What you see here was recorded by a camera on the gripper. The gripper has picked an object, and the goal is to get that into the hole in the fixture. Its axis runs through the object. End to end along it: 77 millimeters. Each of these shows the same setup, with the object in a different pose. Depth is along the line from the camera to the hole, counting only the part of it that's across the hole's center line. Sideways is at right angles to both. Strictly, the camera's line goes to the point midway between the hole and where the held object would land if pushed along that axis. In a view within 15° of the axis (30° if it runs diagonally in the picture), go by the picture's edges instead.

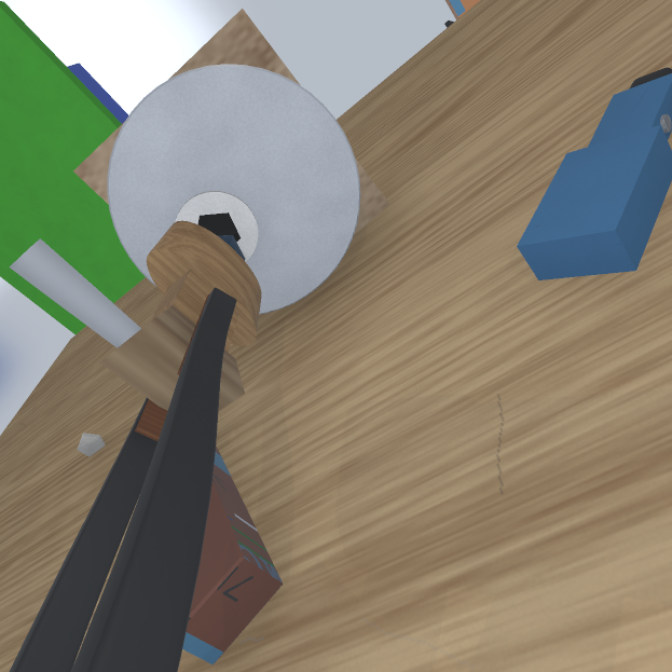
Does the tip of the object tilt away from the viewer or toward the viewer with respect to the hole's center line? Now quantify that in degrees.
11° toward
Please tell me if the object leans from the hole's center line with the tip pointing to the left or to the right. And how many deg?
9° right
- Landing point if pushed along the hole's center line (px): (224, 246)
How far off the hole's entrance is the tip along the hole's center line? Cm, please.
Unclear from nearly end-on: probably 0.00 to 1.20 cm. A look from the side would settle it.

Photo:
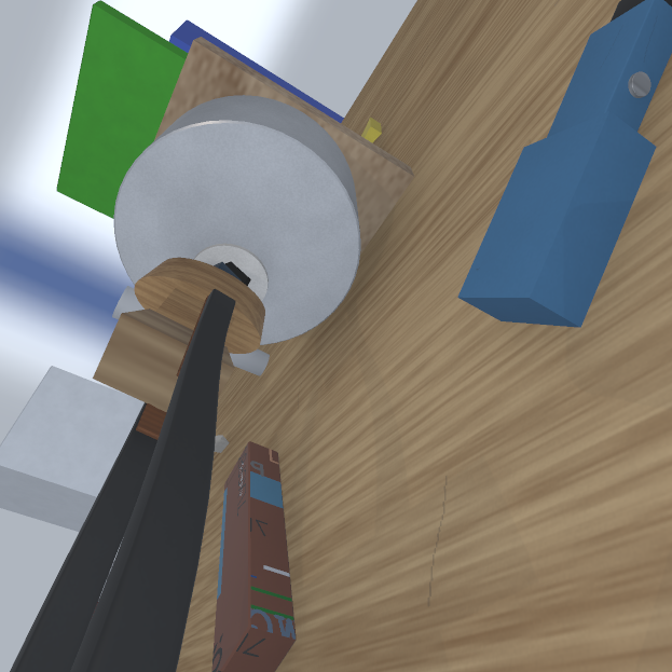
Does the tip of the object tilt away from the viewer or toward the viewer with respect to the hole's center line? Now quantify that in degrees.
10° away
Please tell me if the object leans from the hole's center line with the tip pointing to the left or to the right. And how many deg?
4° right
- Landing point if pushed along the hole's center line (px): (221, 278)
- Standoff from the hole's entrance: 0.14 cm
